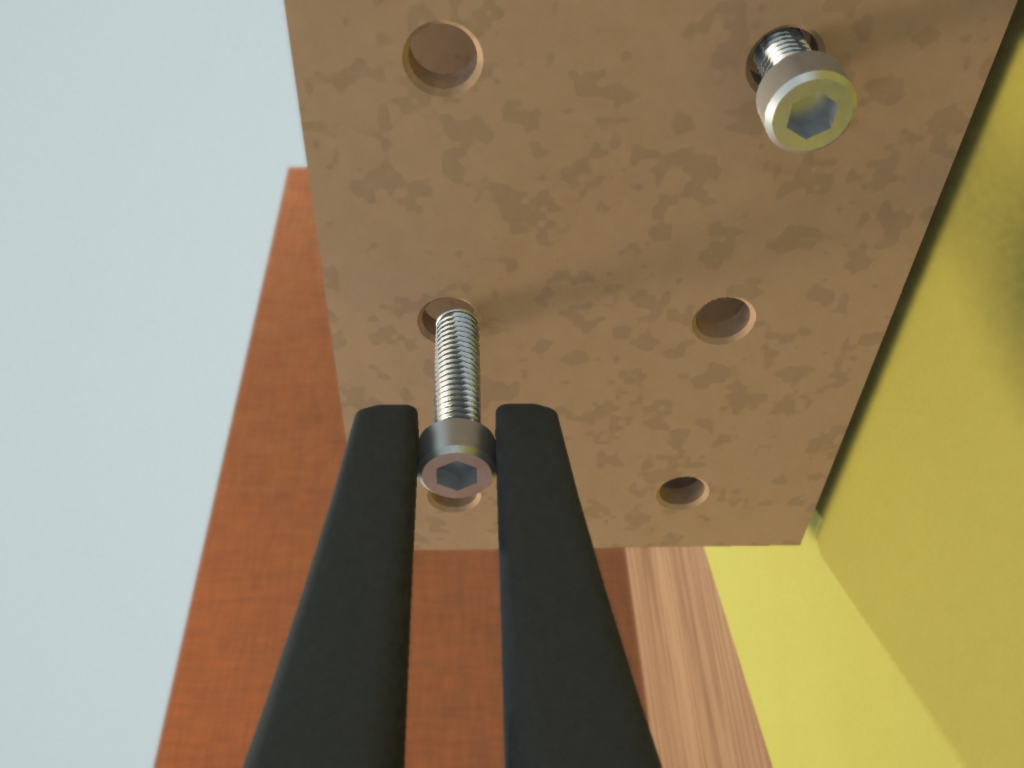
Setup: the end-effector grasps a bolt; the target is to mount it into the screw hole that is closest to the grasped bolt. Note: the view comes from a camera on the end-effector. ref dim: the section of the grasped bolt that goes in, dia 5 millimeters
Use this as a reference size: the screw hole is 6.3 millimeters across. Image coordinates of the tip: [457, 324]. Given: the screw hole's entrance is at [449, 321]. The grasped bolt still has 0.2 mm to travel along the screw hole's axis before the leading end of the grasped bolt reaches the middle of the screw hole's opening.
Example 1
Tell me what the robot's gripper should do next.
Move the bolt 0.9 mm left. Then guide it straight in.

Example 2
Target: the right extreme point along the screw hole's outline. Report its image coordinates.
[477, 322]

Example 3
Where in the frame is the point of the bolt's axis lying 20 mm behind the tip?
[457, 456]

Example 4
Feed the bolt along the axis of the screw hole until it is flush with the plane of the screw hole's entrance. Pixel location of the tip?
[457, 323]

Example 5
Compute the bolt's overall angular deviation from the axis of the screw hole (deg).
1°
